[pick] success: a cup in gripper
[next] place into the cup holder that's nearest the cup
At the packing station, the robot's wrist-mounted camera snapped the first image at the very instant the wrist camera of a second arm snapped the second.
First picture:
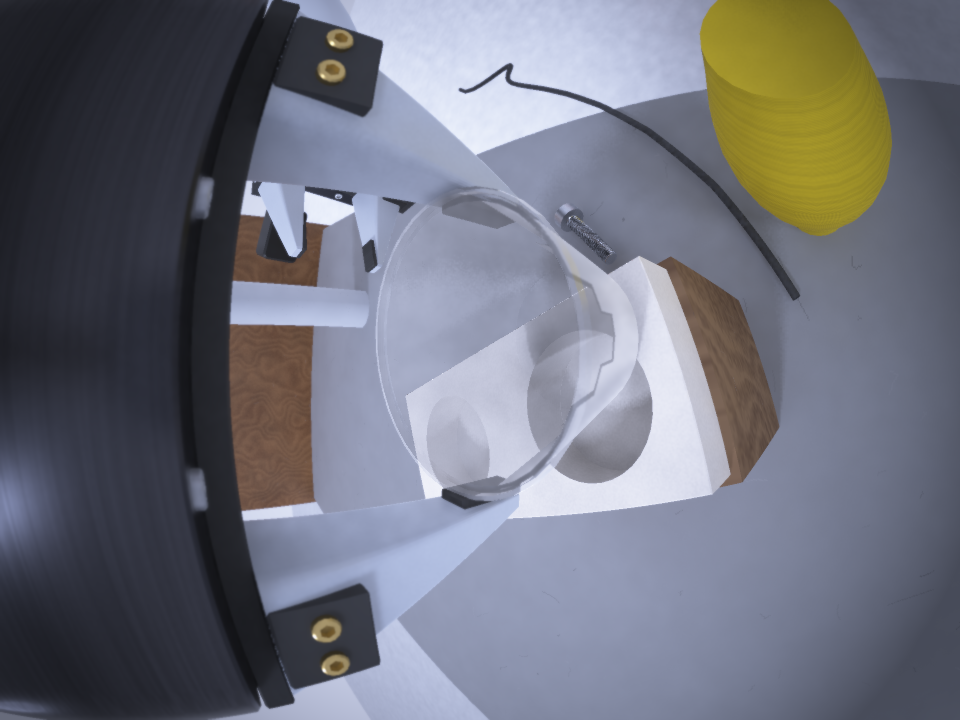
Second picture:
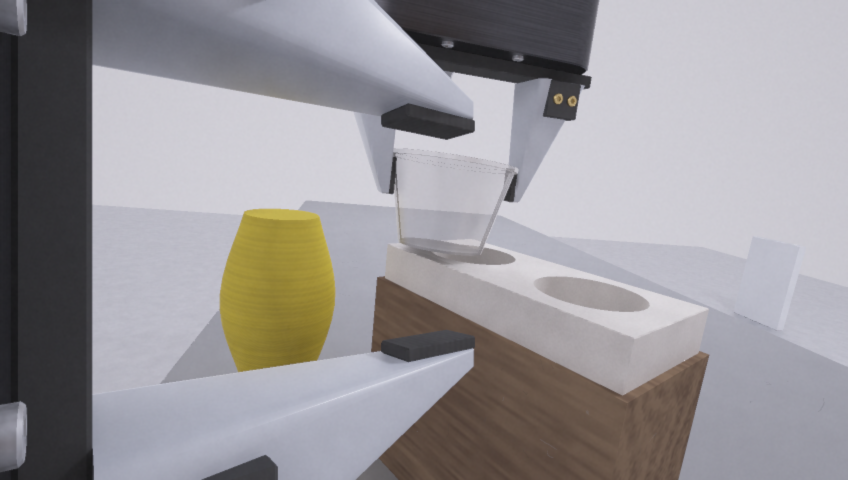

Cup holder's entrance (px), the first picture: (582, 407)
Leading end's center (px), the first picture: (570, 338)
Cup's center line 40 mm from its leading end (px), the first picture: (462, 344)
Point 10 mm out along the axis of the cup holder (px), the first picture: (561, 411)
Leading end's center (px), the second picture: (439, 246)
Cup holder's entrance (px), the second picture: (472, 253)
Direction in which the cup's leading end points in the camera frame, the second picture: [-0.15, 0.98, 0.12]
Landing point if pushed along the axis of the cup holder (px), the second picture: (438, 253)
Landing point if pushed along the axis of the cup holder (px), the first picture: (577, 338)

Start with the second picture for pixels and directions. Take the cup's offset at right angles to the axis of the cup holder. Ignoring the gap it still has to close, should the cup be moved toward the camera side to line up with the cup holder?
No

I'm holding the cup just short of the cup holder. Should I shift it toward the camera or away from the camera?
I should shift it away from the camera.

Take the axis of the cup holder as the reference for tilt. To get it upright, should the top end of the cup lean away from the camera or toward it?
toward

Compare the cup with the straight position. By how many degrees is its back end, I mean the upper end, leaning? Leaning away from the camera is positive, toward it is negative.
+5°

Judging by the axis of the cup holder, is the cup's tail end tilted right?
Yes

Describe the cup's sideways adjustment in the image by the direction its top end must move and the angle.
Left, 3°

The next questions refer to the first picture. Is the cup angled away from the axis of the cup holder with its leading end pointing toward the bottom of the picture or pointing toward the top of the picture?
Up
